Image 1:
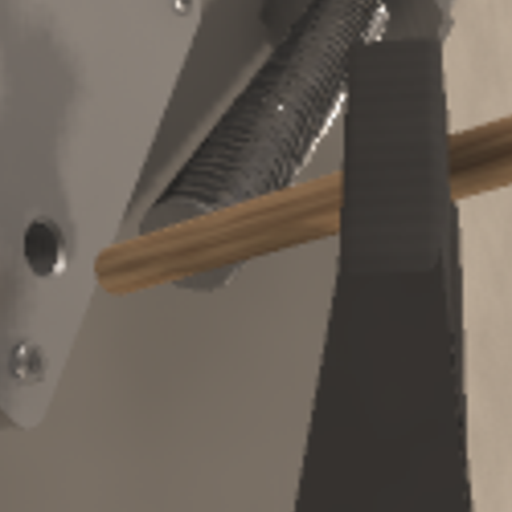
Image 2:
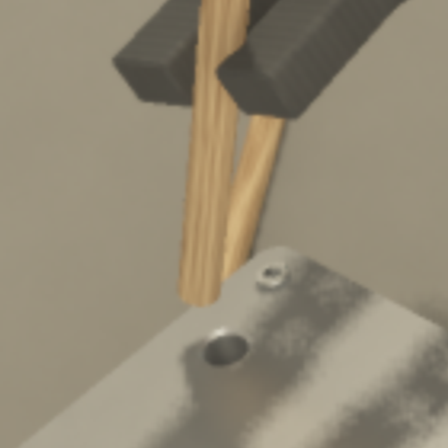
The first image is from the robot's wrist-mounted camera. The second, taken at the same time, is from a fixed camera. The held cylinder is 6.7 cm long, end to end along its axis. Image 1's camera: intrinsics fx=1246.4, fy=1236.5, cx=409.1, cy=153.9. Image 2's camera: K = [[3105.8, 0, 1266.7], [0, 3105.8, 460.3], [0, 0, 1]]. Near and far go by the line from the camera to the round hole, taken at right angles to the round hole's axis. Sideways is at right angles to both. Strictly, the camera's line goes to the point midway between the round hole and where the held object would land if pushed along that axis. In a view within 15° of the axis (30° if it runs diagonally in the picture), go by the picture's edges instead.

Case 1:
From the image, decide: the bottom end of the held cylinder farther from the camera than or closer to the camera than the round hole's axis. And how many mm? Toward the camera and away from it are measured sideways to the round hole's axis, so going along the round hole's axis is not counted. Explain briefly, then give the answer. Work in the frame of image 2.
Image 2: tip at [199, 290], round hole at [224, 346]
Image 1: tip at [116, 270], round hole at [45, 248]
Let g be the gap along the axis, d the offset away from image 2's camera, and s the offset to the right in image 2
s ≈ -0.4 mm
In image 2 it looks 7.8 mm out along the axis: 0.74 g + 0.68 d = 7.8
In image 1 it looks 3.4 mm across the axis (down is positive): 0.97 d + 0.26 s = 3.4
Solving: g = 7.2 mm, d = 3.6 mm
Final answer: 3.6 mm farther

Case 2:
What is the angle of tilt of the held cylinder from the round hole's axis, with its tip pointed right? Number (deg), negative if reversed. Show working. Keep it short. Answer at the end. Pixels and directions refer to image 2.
Tip at [199, 290]
30 mm back along its center line: [213, 132]
If it were straight, that would be at [132, 115]
The difference has a component of 70.0 px right
At about 8.61 px/mm, that's 70.0 / 8.61 = 8.1 mm
Its tail end leans asin(8.1 / 30) = 16° that way, so its tip points left
Final answer: -16

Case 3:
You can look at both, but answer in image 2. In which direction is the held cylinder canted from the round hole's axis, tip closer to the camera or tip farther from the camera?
Farther
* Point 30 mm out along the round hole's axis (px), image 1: [302, 209]
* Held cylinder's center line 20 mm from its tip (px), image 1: [245, 231]
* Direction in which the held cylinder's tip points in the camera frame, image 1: [-0.75, 0.24, 0.61]
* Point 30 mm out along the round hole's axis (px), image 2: [159, 176]
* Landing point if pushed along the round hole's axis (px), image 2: [214, 330]
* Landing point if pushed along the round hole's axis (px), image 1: [58, 278]
